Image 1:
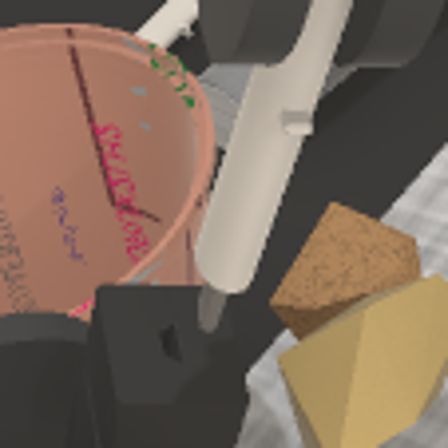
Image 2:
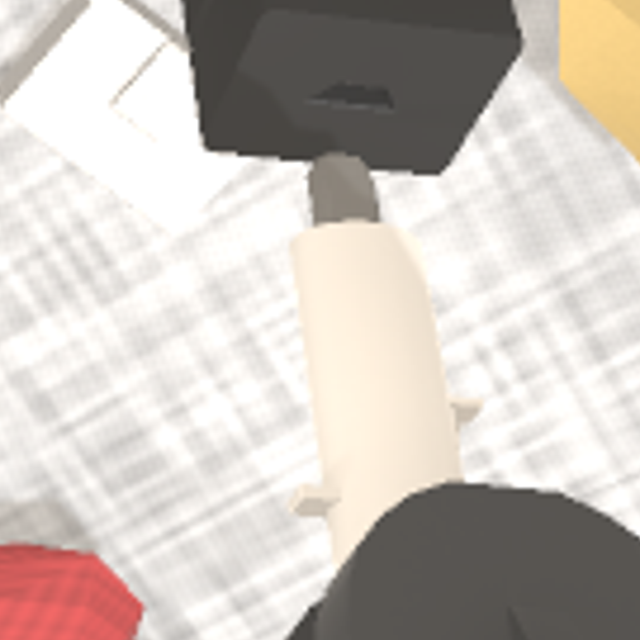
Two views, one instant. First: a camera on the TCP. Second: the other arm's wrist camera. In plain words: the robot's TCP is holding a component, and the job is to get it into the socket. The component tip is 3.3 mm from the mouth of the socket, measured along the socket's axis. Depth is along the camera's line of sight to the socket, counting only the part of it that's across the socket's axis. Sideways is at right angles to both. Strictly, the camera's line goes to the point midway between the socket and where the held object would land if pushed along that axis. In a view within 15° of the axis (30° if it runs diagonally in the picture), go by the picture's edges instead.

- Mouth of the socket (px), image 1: (170, 342)
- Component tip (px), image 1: (202, 321)
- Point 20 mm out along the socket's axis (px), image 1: (214, 172)
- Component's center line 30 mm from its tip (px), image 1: (299, 42)
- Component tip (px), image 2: (341, 158)
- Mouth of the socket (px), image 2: (357, 96)
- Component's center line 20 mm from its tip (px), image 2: (383, 422)
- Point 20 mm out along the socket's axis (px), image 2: (408, 344)
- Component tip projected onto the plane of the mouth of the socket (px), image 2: (334, 121)
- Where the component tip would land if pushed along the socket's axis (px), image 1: (195, 347)
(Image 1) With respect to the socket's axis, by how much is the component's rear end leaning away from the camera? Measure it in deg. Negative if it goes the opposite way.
1.2
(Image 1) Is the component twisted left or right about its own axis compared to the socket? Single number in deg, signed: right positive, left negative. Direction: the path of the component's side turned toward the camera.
-0.6
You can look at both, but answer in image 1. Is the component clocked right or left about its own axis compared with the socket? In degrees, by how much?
Left, 0.6°
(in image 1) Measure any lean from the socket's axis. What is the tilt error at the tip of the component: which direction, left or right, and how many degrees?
Left, 3.0°
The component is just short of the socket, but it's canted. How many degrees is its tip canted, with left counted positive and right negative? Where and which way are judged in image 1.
+3.0°
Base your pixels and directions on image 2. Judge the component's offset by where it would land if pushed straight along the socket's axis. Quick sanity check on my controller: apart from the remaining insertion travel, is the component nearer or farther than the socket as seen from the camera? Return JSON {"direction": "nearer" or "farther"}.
{"direction": "farther"}
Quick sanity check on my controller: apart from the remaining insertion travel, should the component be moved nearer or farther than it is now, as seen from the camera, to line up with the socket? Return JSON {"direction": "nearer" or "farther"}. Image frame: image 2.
{"direction": "nearer"}
